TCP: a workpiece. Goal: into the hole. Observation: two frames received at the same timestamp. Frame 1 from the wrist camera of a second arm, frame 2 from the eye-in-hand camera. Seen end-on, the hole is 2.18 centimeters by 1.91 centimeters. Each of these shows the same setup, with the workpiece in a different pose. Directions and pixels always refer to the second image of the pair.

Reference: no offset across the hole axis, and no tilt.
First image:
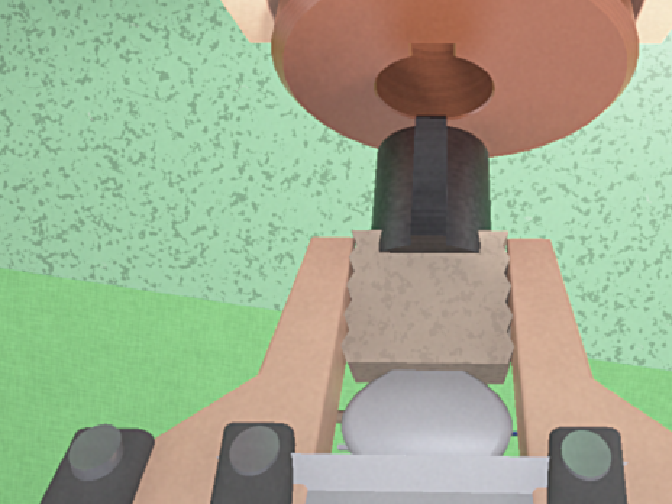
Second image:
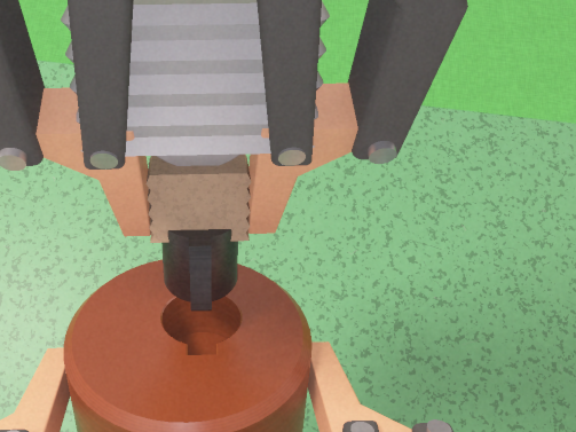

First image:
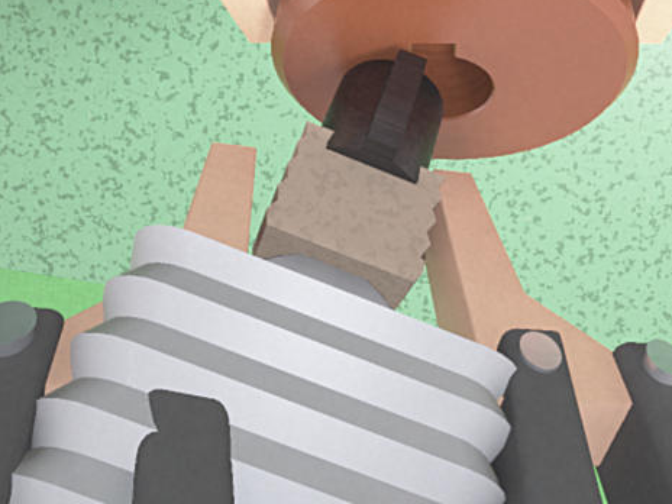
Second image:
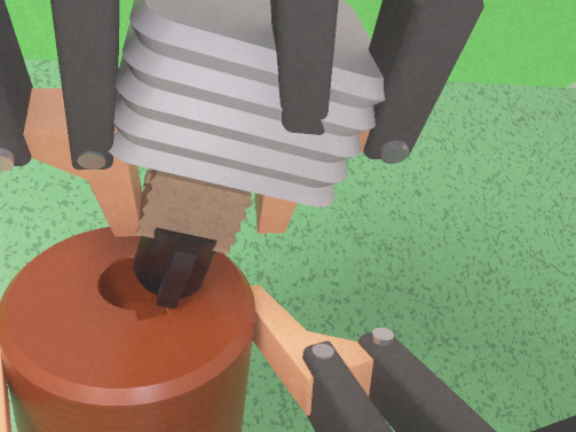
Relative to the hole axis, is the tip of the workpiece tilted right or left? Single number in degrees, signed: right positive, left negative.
-13

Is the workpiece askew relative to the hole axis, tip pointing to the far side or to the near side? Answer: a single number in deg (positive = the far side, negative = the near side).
7

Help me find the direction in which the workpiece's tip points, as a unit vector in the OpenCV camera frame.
[-0.28, 0.76, 0.59]

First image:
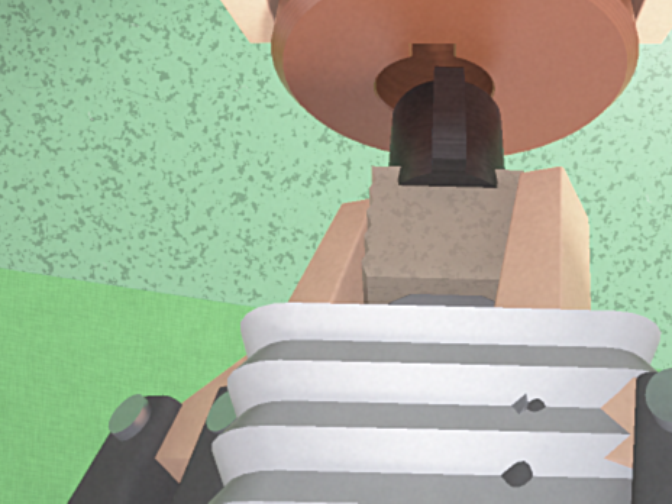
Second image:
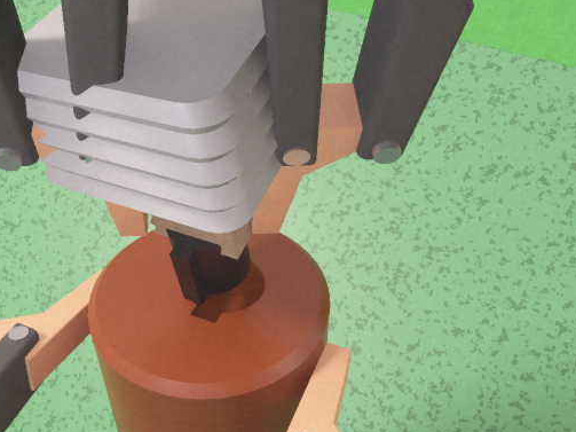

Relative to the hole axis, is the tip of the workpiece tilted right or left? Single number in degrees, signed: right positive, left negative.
6

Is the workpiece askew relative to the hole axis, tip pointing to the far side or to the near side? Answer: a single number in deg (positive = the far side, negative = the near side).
10

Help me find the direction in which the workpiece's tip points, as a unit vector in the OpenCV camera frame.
[0.16, 0.68, 0.71]

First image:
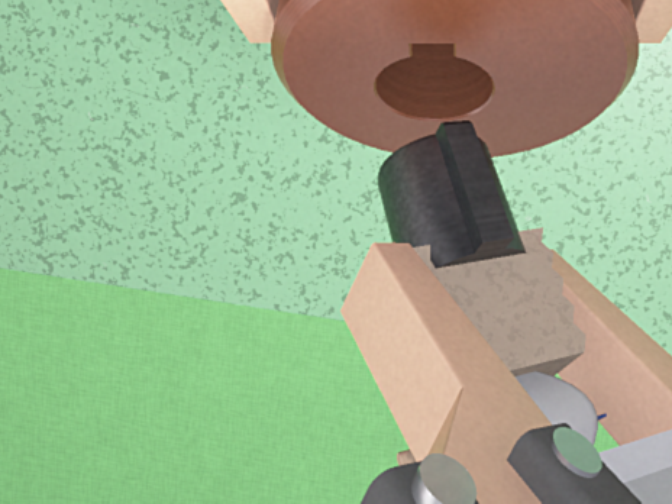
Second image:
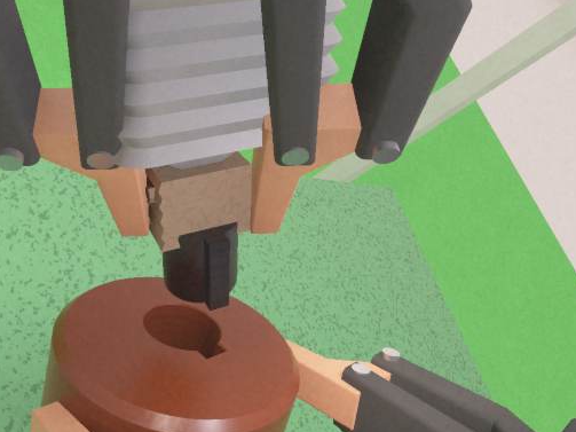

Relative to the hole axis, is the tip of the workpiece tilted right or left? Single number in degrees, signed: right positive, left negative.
12

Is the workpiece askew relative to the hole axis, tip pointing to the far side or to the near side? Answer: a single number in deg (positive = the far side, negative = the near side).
12

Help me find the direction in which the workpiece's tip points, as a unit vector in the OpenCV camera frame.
[0.01, 0.87, 0.50]

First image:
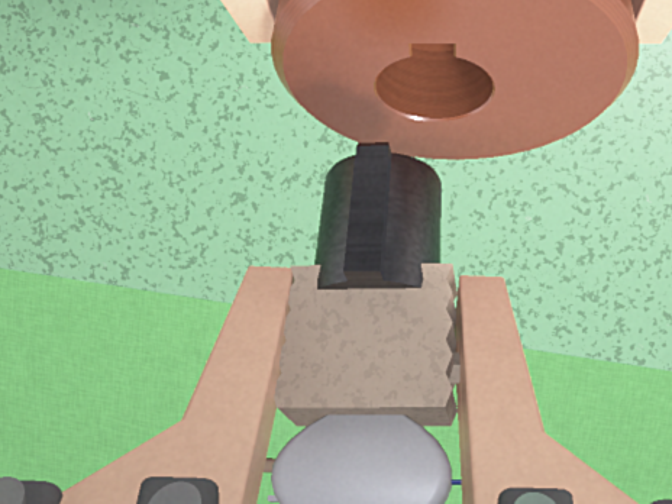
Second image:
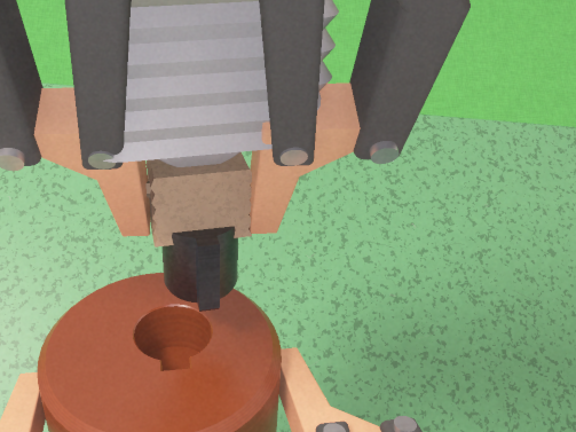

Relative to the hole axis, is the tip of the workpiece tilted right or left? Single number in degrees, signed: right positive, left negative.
0

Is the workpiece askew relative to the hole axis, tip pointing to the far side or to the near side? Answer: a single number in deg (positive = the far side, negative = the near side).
1

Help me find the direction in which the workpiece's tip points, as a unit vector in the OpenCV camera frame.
[0.01, 0.87, 0.50]
